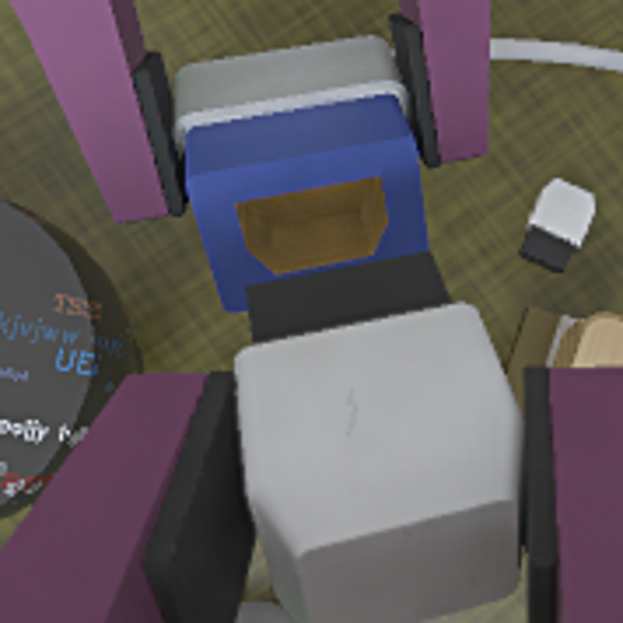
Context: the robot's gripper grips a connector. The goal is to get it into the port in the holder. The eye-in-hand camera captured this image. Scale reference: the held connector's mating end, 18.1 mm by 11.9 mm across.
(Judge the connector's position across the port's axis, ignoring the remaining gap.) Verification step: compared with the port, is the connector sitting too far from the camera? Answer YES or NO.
NO
